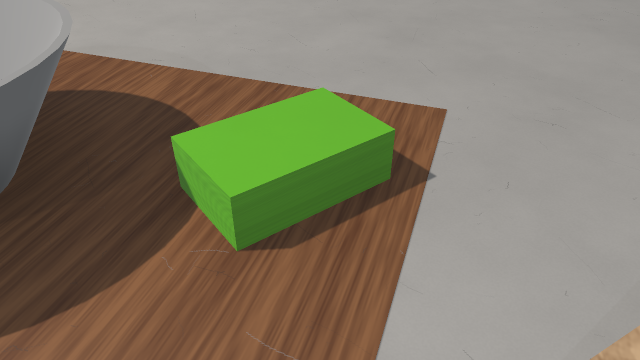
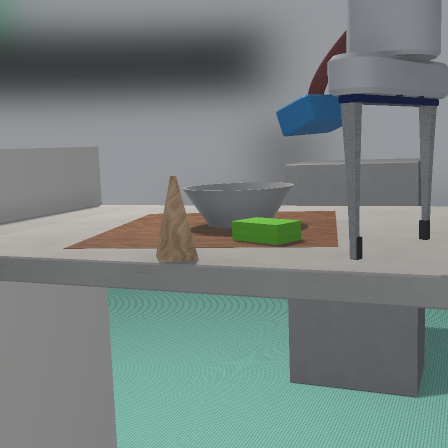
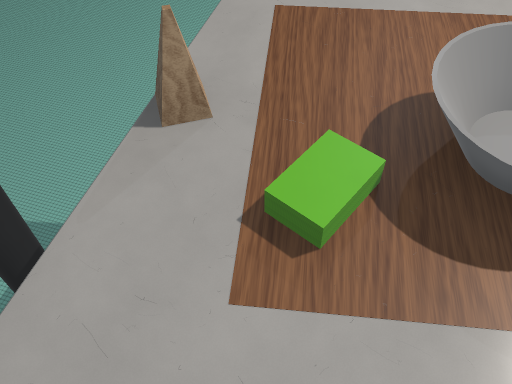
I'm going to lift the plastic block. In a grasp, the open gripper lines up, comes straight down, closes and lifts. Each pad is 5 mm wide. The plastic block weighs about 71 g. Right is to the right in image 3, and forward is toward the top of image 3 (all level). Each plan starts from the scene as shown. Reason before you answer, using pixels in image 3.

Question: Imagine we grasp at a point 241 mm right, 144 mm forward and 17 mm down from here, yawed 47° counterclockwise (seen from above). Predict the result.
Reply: Open fingertips: (254, 149) and (395, 137)
Their height above the table: 11 mm
Way in: clear.
The fingers overlap it by 12 mm from their tips.
They meet a corner or a slope.
That's too steep for friction to hold.
Answer: It slips out as the fingers close.

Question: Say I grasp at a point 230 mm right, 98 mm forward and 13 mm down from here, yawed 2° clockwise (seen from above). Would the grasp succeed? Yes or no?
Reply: Open fingertips: (258, 150) and (380, 234)
Their height above the table: 15 mm
Way in: clear.
The fingers overlap it by 8 mm from their tips.
Width at the pads: 46 mm
Once gripped, the pads press on it head-on.
Weight: about 71 g
Center of mass: (324, 186), 9 mm horizontally from the middle of where it's gripped
The pads can hold that.
Answer: Yes
